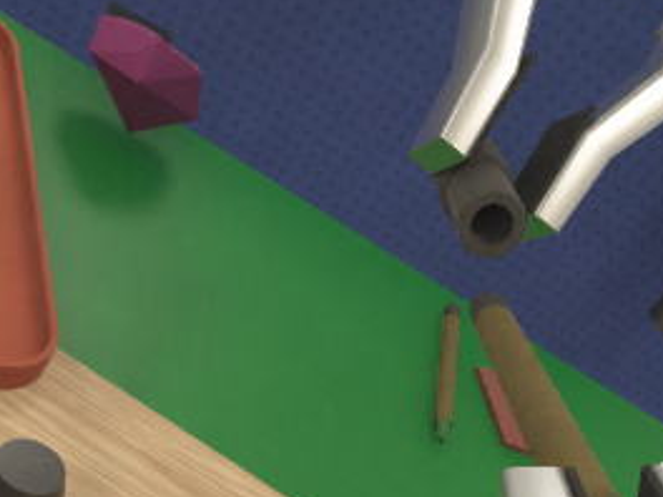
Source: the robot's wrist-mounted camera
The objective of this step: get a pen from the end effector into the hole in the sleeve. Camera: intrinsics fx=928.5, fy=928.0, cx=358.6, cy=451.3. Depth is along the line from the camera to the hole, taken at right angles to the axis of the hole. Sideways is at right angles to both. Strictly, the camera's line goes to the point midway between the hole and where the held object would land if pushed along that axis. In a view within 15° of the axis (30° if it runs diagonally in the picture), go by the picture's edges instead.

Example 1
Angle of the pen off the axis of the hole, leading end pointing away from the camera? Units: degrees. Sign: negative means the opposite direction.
6
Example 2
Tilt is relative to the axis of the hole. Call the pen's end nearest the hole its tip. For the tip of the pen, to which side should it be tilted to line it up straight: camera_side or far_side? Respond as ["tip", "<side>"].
["tip", "camera_side"]
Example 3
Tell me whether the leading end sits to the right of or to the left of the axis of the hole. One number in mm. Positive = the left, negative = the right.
8
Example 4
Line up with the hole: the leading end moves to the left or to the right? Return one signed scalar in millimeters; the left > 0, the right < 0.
-8
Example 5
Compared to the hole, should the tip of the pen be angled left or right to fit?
Right.
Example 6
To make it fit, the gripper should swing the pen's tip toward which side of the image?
Right
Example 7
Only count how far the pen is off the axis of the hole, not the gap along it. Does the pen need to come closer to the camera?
Yes.
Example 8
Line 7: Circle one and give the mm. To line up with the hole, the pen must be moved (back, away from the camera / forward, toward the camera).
Forward, toward the camera, 18 mm
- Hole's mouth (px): (492, 225)
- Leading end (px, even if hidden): (487, 308)
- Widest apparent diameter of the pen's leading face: 29 px
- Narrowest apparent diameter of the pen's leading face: 27 px
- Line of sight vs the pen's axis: 18 degrees
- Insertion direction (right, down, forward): [-0.02, -0.52, 0.86]
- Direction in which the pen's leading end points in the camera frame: [-0.02, -0.42, 0.91]
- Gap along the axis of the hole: 1 mm
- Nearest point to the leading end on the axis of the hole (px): (492, 225)
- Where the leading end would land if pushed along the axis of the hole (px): (487, 308)
